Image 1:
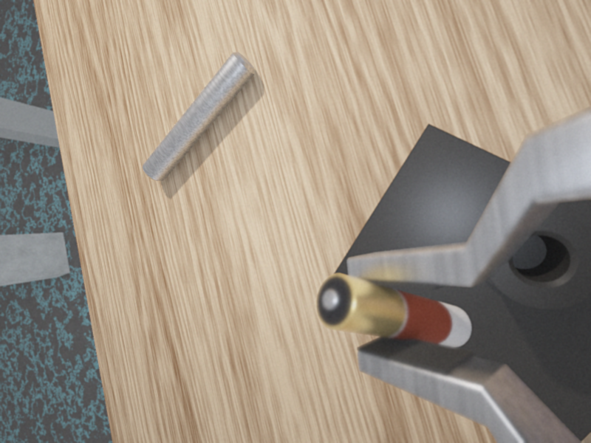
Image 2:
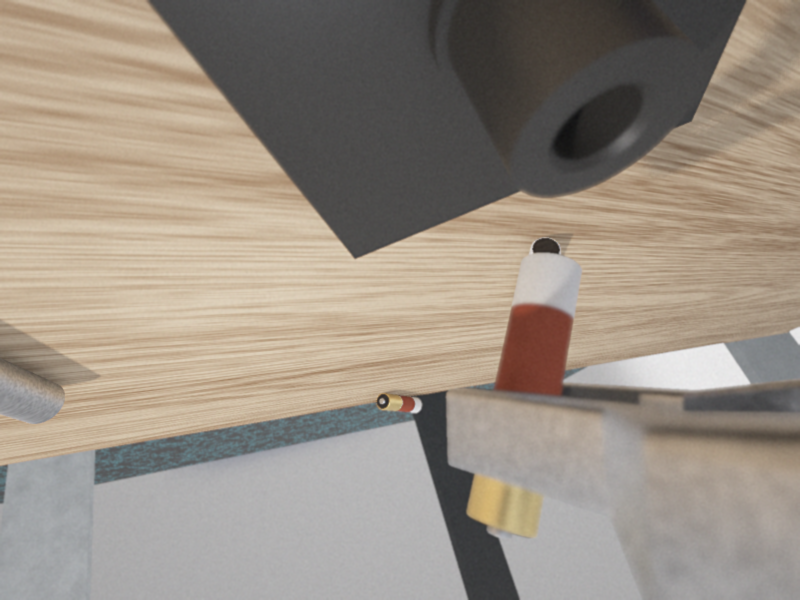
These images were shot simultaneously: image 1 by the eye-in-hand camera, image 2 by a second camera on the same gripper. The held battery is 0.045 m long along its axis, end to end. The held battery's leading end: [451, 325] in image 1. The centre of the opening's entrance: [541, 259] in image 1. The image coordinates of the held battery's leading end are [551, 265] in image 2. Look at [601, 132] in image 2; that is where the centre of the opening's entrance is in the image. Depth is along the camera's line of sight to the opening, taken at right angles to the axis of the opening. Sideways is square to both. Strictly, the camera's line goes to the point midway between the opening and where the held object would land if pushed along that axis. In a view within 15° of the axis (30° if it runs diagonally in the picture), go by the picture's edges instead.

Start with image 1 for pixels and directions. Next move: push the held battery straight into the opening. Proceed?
Not yet. Tilt the held battery's rear end 28° right and 17° toward the bottom of the picture, pivoting on its leading end. Move the held battery 20 mm right and 19 mm toward the top of the picture. Then slide it straight in.
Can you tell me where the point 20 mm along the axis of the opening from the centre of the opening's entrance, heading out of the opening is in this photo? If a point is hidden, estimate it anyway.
[567, 271]
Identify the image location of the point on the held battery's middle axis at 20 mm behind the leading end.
[407, 316]
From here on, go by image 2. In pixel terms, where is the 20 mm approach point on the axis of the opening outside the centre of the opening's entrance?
[689, 258]
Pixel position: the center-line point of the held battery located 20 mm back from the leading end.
[530, 371]
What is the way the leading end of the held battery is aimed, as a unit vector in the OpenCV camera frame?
[0.28, -0.91, 0.31]
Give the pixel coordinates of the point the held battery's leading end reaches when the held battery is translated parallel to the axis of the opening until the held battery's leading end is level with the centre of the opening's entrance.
[542, 248]
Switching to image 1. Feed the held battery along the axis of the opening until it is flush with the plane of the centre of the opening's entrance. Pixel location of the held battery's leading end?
[451, 321]
